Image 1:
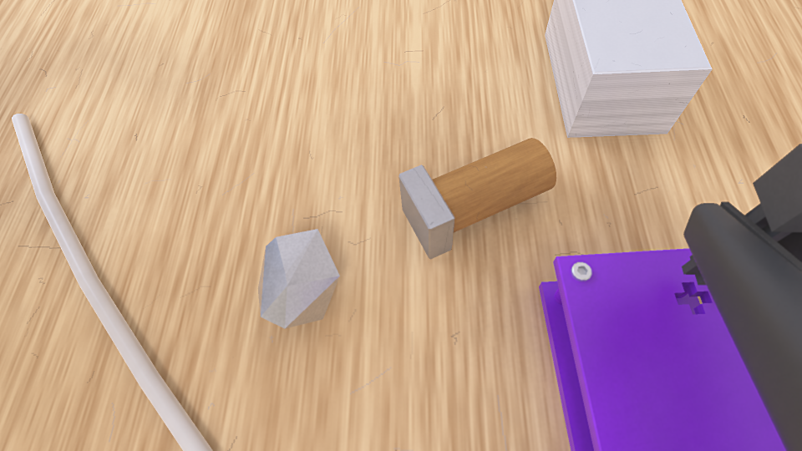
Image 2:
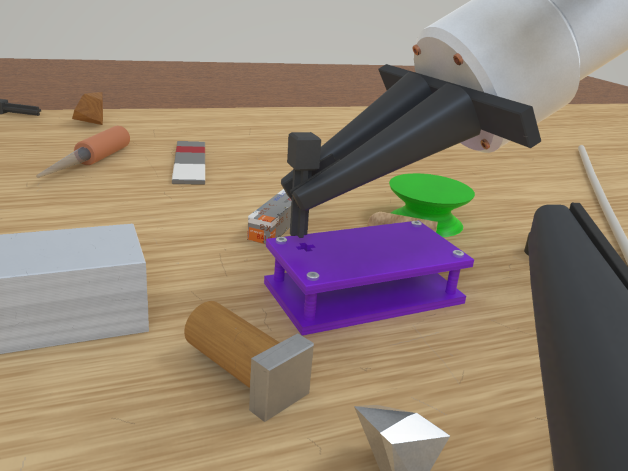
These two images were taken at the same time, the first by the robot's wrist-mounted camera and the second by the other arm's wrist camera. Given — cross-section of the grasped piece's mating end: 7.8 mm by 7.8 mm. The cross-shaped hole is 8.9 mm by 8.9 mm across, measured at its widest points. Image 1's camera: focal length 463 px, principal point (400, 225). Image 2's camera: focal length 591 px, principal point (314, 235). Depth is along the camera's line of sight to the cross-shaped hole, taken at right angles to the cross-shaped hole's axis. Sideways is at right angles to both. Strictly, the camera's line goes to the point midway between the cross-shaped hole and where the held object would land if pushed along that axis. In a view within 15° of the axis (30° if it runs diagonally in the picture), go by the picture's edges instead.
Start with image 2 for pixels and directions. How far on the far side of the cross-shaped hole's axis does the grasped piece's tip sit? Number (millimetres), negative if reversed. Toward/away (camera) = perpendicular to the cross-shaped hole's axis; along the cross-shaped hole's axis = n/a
-2.9
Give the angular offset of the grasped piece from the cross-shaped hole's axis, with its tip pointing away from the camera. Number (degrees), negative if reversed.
-2
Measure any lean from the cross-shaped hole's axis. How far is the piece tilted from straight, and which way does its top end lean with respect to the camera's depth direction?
2 degrees, top end away from the camera
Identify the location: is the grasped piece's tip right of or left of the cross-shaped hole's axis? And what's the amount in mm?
left, 3.8 mm
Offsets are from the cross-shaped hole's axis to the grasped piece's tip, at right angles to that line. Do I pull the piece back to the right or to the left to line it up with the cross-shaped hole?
right
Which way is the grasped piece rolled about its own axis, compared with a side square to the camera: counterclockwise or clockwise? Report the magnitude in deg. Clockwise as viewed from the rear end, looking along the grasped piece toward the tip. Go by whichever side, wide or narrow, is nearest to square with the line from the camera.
Hard to tell from this view: somewhere between 6° counterclockwise and 33° counterclockwise. A closer look or another angle would help.
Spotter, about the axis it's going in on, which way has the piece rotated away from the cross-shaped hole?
Clockwise
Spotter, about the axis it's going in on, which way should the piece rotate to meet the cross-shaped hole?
Counterclockwise
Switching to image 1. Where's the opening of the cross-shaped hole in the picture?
(693, 297)
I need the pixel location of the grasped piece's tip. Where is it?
(697, 271)
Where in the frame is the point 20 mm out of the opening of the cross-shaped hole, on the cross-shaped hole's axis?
(737, 268)
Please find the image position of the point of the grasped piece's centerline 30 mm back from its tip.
(780, 214)
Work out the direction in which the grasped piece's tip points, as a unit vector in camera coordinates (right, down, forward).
[0.01, 0.47, 0.88]
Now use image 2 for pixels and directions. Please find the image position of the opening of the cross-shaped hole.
(305, 247)
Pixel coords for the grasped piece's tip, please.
(298, 235)
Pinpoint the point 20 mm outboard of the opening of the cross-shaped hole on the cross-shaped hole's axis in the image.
(309, 207)
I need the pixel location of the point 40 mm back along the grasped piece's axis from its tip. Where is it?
(304, 149)
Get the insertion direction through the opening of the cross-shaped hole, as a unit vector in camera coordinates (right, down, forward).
[-0.08, 0.90, 0.42]
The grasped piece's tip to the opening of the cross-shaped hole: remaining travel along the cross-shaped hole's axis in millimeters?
7.2 mm
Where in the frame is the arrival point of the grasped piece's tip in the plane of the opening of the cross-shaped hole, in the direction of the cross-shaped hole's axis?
(297, 249)
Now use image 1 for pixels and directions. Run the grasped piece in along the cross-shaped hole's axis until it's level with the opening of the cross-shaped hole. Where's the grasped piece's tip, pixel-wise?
(683, 281)
